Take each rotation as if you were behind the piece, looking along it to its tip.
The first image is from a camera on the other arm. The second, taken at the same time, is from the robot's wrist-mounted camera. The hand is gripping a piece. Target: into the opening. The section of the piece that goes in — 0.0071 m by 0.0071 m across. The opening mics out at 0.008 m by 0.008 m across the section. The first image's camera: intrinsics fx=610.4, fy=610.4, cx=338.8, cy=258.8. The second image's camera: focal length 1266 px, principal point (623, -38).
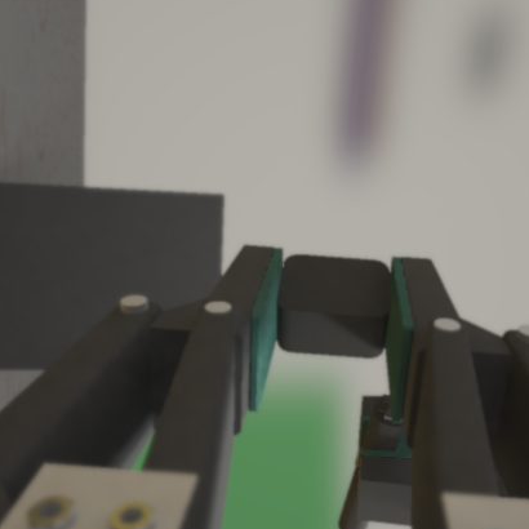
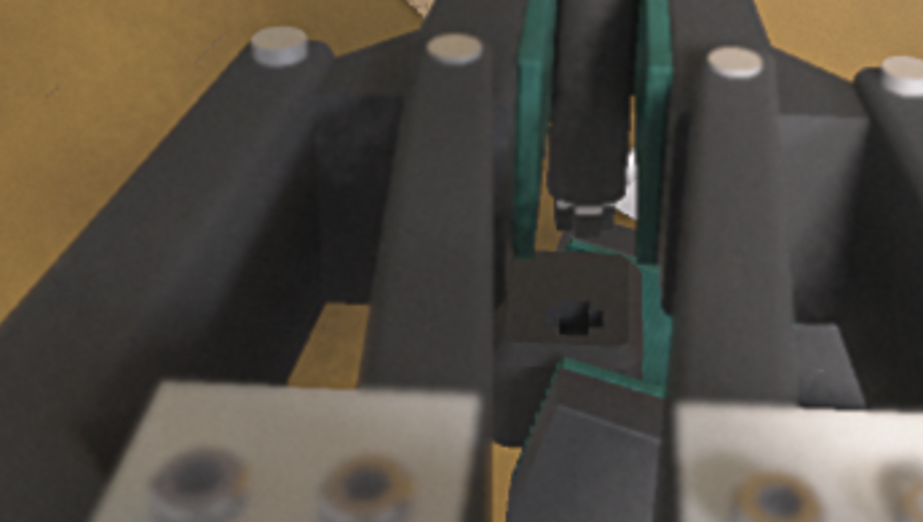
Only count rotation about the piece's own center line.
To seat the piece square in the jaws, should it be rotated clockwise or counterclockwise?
Clockwise
